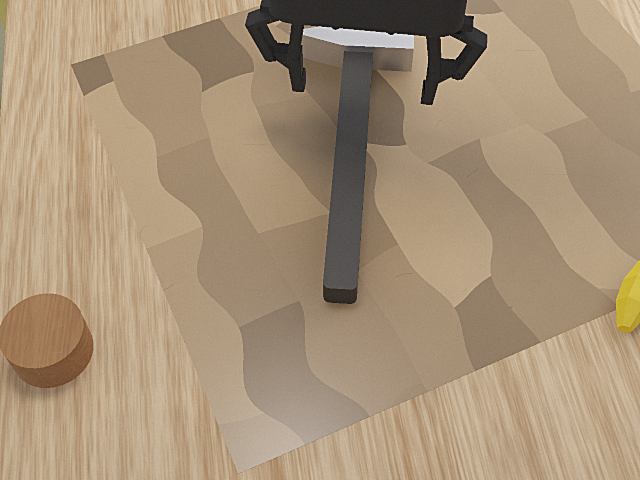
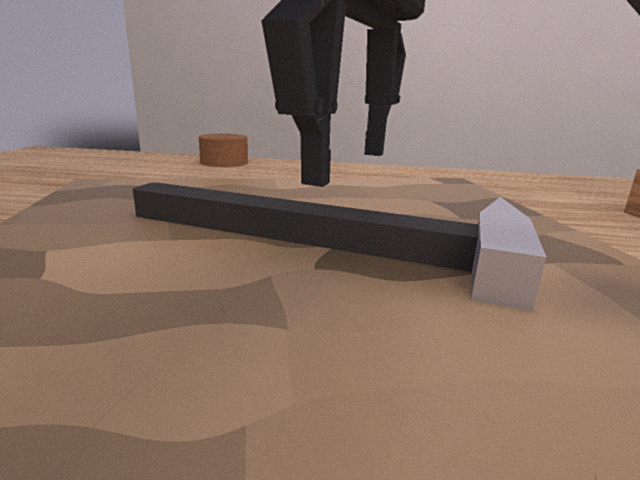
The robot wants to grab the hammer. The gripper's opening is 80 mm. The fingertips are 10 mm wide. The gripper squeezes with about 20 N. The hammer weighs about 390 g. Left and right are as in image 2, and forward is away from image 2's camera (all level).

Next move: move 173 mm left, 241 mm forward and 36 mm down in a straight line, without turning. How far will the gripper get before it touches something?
About 205 mm
